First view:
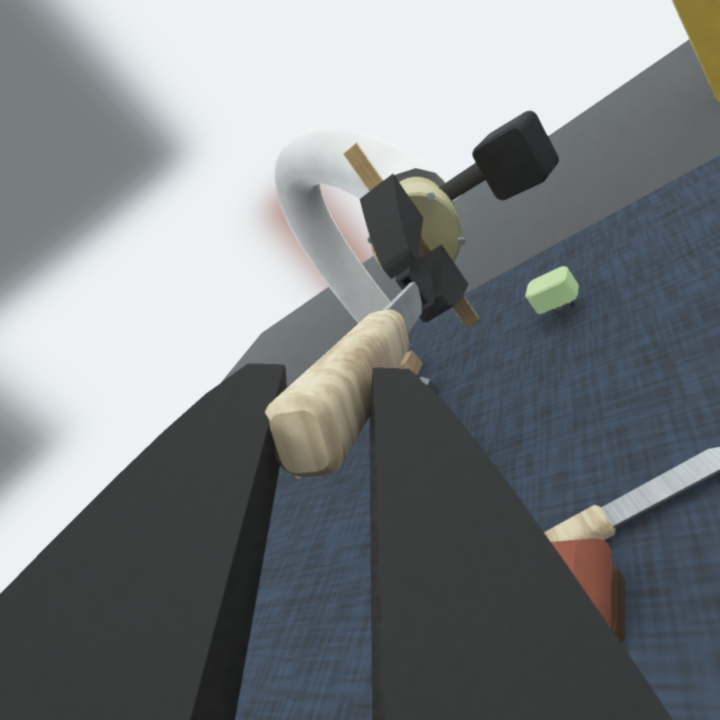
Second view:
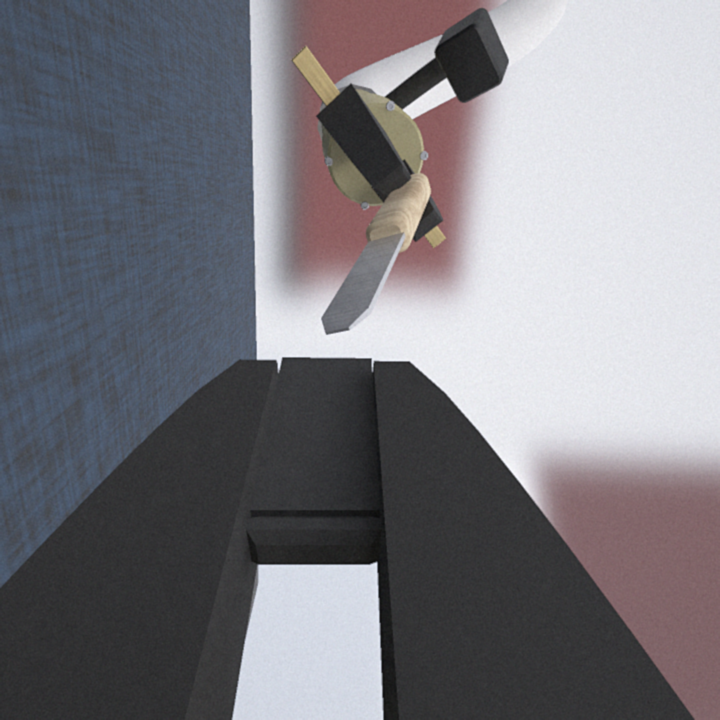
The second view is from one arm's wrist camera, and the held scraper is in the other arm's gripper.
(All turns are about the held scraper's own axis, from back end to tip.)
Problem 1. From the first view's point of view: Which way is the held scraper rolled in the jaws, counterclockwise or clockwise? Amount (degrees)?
counterclockwise, 17°
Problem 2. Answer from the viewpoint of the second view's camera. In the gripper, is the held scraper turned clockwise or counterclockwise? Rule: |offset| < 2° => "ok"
clockwise
